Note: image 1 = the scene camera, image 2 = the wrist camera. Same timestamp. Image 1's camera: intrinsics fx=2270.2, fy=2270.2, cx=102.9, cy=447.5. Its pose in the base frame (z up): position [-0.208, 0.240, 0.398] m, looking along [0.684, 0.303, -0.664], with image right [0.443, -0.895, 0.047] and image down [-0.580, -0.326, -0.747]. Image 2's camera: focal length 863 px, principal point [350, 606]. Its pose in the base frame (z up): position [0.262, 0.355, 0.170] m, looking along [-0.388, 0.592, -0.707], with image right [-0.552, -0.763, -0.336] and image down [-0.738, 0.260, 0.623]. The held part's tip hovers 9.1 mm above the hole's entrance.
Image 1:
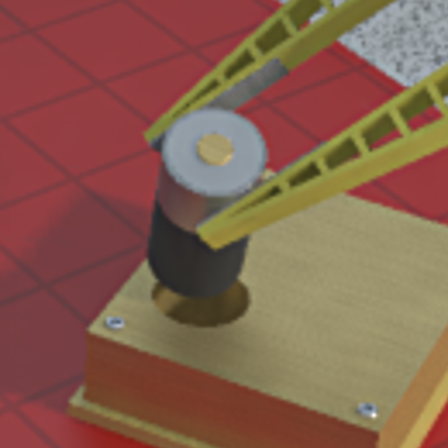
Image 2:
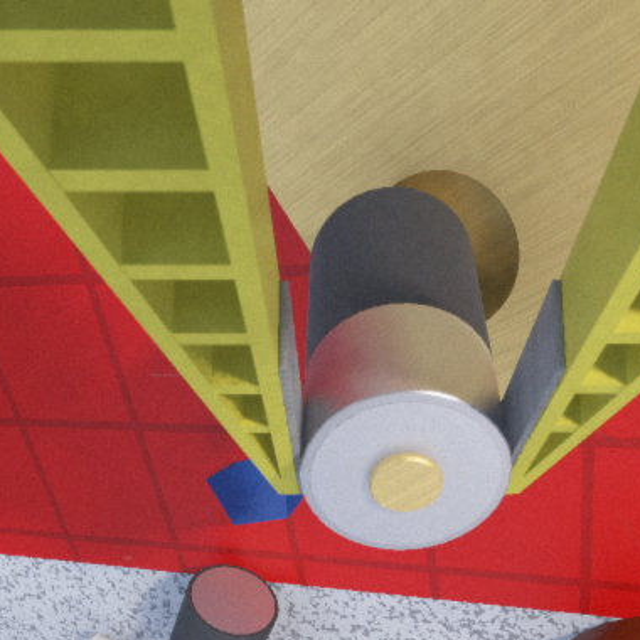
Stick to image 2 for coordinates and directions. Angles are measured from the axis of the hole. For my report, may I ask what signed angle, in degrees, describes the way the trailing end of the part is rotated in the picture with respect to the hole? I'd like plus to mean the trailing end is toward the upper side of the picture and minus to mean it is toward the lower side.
-9°
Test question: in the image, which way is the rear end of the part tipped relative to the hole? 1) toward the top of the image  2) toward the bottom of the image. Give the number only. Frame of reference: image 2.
2
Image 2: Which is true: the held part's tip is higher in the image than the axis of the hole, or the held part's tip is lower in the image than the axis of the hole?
higher
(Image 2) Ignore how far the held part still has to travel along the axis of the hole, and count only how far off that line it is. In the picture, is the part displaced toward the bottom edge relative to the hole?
No
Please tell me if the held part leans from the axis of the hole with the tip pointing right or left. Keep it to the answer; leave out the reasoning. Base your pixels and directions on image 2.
left
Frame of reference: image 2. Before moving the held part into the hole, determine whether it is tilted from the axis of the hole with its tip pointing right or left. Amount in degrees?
left, 20 deg
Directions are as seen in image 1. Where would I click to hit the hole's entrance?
[201, 296]
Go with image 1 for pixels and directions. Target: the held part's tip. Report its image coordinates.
[195, 256]
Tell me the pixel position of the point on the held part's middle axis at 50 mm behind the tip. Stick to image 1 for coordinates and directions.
[214, 151]
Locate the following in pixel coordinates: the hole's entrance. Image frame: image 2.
[439, 256]
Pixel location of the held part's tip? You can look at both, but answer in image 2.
[391, 267]
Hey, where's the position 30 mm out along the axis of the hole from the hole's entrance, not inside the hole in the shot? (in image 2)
[384, 327]
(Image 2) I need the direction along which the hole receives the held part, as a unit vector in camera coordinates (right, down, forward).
[0.34, -0.62, 0.71]
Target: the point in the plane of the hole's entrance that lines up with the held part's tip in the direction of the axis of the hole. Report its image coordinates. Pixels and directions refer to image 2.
[407, 248]
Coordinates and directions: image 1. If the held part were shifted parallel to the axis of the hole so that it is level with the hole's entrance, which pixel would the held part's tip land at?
[192, 283]
